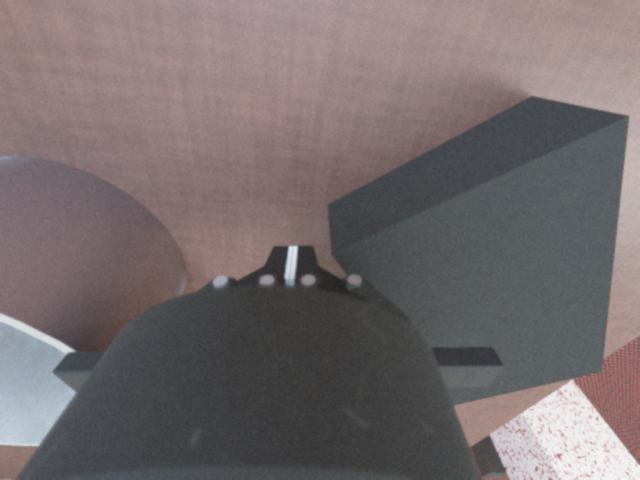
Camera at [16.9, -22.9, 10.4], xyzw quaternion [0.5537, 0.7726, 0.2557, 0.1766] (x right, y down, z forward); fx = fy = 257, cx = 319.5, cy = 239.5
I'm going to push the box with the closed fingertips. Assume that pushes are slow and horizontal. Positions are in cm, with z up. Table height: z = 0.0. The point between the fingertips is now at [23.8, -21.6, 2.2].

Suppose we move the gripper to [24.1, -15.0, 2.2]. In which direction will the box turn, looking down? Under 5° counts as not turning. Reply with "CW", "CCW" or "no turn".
CW

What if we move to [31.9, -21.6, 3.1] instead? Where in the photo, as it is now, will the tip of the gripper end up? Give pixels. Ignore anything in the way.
[254, 373]

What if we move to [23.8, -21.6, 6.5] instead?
[284, 355]

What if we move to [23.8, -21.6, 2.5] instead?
[293, 263]

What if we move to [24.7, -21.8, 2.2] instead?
[285, 273]

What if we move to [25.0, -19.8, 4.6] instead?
[328, 332]
